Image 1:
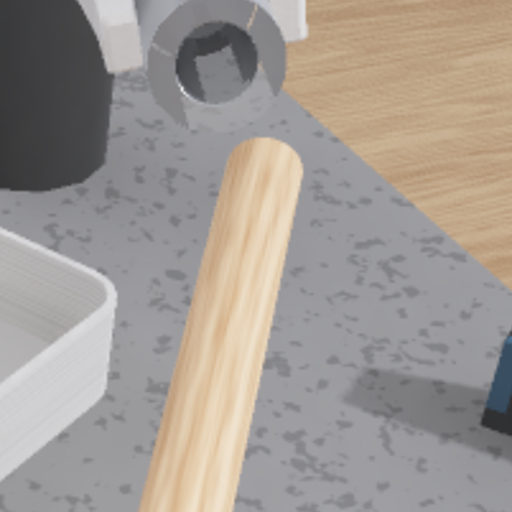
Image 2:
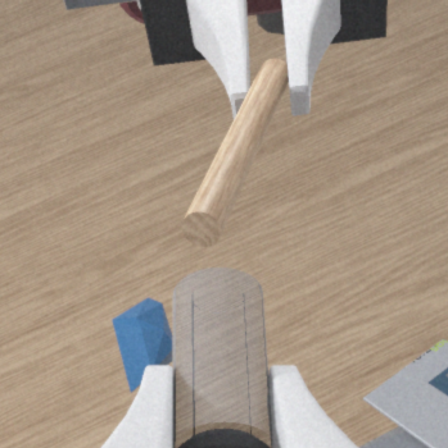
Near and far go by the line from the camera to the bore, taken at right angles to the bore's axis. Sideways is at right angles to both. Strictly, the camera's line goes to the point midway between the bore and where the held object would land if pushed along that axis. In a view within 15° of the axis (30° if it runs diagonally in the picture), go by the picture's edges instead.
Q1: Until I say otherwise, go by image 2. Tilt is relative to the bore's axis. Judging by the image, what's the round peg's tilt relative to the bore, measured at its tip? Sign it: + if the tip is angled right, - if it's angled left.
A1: -15°
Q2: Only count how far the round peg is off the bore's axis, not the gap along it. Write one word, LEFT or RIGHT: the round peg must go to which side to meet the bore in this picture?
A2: RIGHT
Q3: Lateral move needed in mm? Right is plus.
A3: 2.0 mm
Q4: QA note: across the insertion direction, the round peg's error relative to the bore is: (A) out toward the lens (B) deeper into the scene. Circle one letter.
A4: B
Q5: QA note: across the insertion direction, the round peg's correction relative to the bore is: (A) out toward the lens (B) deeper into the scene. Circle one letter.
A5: A
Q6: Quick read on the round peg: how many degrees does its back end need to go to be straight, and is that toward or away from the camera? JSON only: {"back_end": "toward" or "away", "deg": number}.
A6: {"back_end": "toward", "deg": 16}
